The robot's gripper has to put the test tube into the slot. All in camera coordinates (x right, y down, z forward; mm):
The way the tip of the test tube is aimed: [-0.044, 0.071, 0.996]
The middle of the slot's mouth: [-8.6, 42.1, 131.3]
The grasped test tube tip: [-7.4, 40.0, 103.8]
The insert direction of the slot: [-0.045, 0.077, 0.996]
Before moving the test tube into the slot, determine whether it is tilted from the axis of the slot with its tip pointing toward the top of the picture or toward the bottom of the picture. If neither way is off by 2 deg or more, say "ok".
ok
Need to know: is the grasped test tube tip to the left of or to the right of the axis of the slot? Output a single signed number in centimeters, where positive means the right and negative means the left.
0.0
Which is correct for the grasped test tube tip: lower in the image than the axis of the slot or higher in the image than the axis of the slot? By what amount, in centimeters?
0.0 cm
